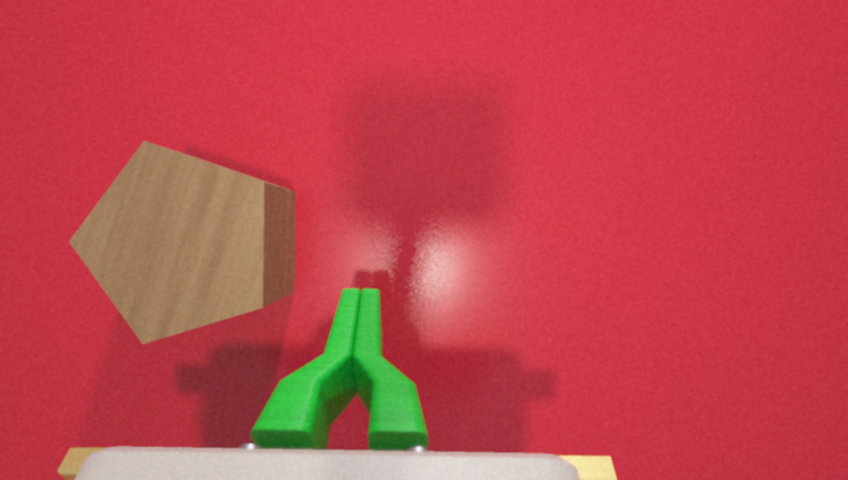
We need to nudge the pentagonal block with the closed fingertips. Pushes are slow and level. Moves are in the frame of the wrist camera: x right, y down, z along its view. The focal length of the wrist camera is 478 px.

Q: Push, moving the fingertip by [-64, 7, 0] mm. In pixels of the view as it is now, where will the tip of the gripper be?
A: [147, 334]

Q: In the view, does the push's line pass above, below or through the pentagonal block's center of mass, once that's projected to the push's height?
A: Below it

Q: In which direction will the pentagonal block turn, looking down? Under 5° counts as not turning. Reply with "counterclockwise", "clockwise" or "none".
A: clockwise

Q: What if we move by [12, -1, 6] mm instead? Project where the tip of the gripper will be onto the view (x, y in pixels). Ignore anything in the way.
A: [402, 307]

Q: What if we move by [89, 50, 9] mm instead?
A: [647, 465]

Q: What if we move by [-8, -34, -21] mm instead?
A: [320, 192]

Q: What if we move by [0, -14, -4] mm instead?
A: [361, 265]
